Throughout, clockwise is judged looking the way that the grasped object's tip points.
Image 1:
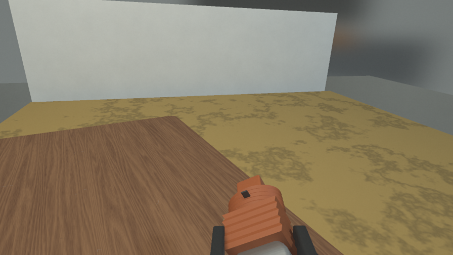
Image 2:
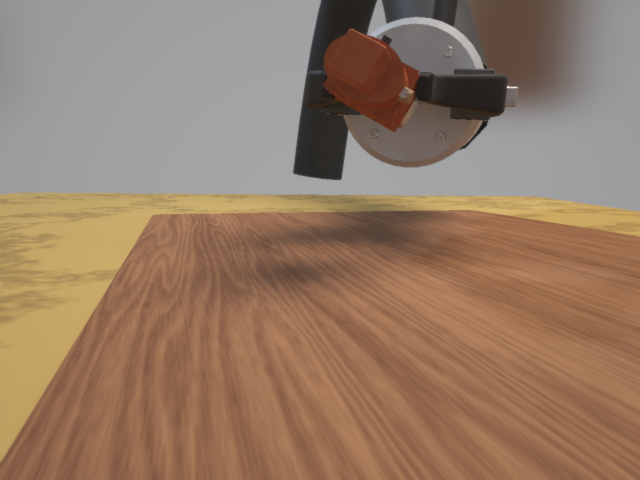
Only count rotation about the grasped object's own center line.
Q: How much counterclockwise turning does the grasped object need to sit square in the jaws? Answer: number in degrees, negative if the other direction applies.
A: -26
